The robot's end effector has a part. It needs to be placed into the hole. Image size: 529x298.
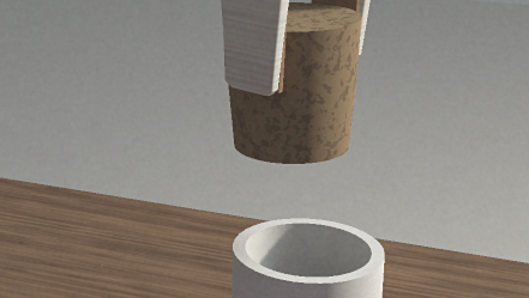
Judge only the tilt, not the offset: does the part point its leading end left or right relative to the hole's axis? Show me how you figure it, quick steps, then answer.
Leading end at [291, 144]
30 mm back along its center line: [292, 32]
If it were straight, that would be at [295, 32]
The difference has a component of 3.4 px left
At about 3.99 px/mm, that's 3.4 / 3.99 = 0.9 mm
Its top leans asin(0.9 / 30) = 2° that way, so its leading end points right
=> Right
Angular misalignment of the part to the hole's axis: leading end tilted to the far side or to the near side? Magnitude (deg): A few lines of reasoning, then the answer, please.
Leading end at [291, 144]
30 mm back along its center line: [292, 32]
If it were straight, that would be at [295, 32]
The difference has a component of 0.4 px to the far side
At about 0.96 px/mm, that's 0.4 / 0.96 = 0.4 mm
Its top leans asin(0.4 / 30) = 1° that way, so its leading end points to the near side
=> Near side, 1°
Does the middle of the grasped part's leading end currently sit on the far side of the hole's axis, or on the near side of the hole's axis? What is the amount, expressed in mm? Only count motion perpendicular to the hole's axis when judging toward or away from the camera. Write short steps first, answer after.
Leading end at [291, 144], hole at [308, 248]
Gap along the axis ≈ 27.8 mm
Pushed straight in, it lands at [287, 242]
Its miss has a component of 5.1 px to the far side
Scale that way ≈ 1.6 px/mm
Offset = 5.1 / 1.6 = 3.2 mm
=> Far side, 3.2 mm
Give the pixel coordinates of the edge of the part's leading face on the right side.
[348, 145]
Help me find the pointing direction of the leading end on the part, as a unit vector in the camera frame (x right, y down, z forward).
[0.03, 0.96, 0.27]
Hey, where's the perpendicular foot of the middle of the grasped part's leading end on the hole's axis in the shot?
[312, 149]
